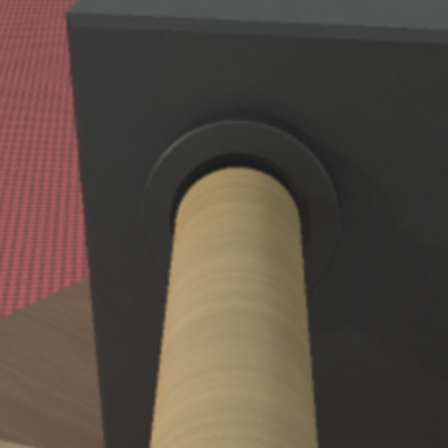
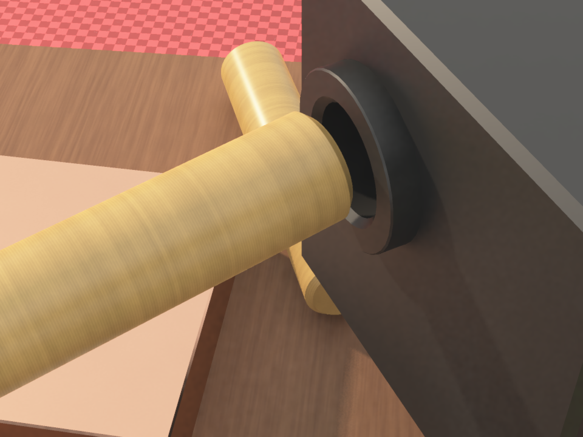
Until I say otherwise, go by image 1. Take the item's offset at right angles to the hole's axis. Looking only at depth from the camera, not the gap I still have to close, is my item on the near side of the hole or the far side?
It's on the near side.
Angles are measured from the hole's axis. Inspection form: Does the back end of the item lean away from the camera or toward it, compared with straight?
The back end leans 3° away from the camera.
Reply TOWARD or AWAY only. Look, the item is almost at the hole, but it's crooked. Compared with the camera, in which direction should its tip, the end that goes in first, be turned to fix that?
AWAY
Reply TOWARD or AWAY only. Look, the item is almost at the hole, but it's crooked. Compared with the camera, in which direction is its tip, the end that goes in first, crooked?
TOWARD
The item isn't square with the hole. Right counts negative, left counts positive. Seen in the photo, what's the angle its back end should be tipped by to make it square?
7°
